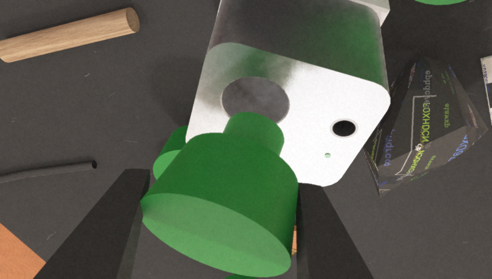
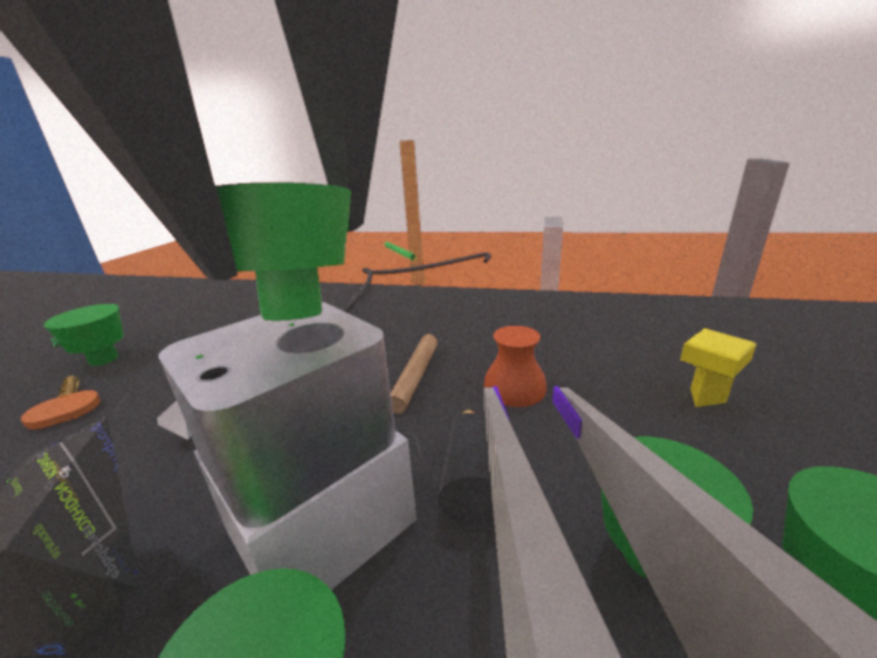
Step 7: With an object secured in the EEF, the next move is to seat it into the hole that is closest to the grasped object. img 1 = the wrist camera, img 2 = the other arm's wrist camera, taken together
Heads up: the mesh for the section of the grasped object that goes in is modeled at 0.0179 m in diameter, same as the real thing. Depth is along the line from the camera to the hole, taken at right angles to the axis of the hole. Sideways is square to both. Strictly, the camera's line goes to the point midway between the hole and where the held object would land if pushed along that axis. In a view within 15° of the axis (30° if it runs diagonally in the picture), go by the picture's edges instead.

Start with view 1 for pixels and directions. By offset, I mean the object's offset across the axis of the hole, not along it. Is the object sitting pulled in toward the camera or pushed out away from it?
Pushed out away from the camera, 4.6 mm.

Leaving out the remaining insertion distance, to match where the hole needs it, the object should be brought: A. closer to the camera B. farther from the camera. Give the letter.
A

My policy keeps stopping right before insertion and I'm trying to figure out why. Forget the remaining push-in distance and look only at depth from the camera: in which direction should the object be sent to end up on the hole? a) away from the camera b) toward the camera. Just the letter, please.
b

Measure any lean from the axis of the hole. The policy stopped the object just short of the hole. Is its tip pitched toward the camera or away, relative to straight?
Its tip is pitched toward the camera.

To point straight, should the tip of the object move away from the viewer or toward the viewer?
away

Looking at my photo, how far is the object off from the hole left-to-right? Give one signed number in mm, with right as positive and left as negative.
+1.7 mm

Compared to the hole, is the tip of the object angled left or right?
Right.

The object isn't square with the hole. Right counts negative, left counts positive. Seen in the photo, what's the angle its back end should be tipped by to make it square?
-11.5°

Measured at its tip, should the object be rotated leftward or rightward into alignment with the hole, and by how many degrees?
Leftward, 11.5°
